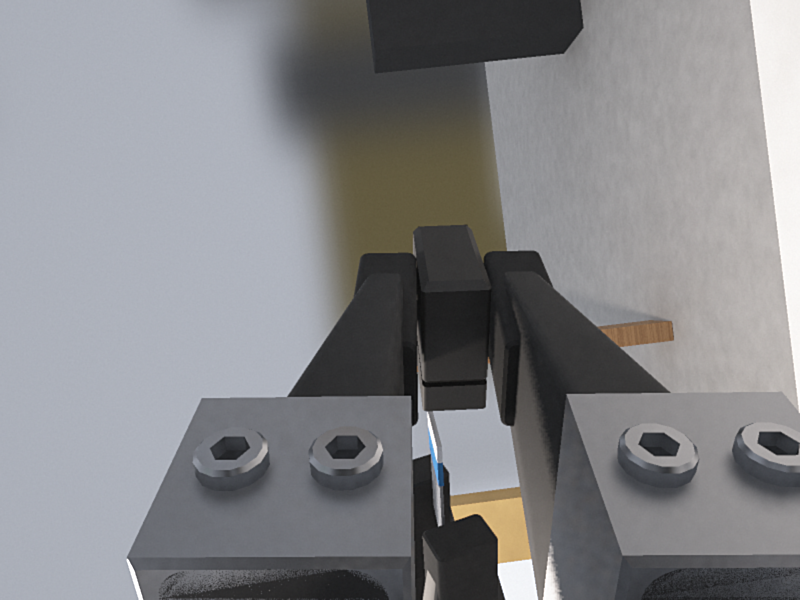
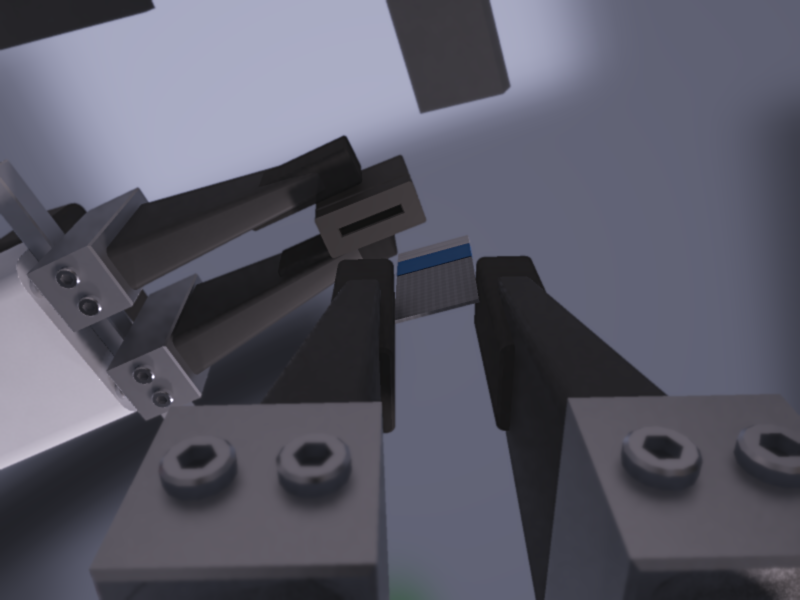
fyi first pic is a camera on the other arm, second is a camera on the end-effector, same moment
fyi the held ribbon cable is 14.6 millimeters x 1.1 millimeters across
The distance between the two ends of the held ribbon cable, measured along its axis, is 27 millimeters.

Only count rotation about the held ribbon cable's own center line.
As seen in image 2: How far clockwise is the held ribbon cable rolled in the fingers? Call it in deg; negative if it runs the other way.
-16.2
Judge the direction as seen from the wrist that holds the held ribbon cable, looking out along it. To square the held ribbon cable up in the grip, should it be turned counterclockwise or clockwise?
clockwise
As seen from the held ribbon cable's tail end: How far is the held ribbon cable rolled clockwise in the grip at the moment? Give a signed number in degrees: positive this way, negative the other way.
-16.2
